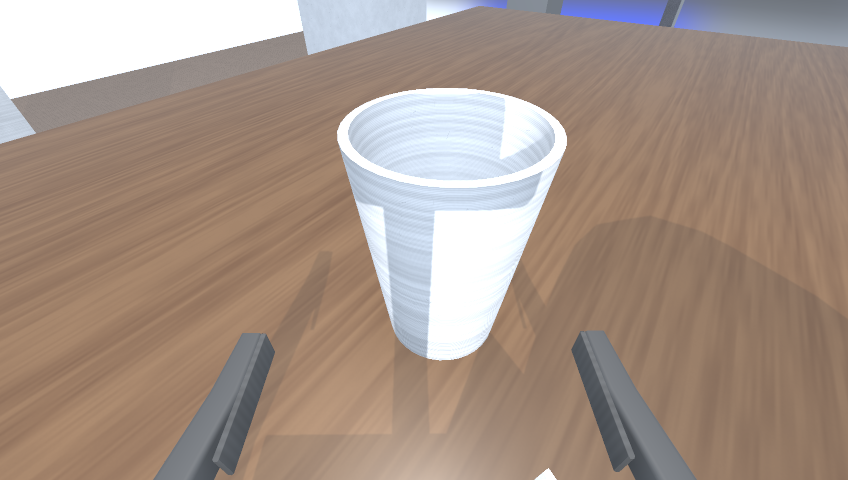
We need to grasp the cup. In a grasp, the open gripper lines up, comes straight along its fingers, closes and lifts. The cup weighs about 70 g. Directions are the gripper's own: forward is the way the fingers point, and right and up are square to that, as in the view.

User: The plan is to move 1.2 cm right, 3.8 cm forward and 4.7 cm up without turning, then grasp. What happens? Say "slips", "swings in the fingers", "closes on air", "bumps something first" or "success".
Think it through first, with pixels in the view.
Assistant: Open fingertips: (302, 160) and (612, 158)
Their height above the table: 9.7 cm
Way in: clear.
The fingers overlap it by 2.7 cm from their tips.
Width at the pads: 7.0 cm
Once gripped, the pads press on it about 20° from head-on.
Weight: about 70 g
Center of mass: (444, 244)
The pads can hold that.
Answer: success

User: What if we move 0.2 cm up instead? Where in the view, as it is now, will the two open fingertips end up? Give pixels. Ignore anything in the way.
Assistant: (269, 338) and (577, 335)

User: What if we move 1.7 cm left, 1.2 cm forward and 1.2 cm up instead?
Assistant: (221, 291) and (522, 289)
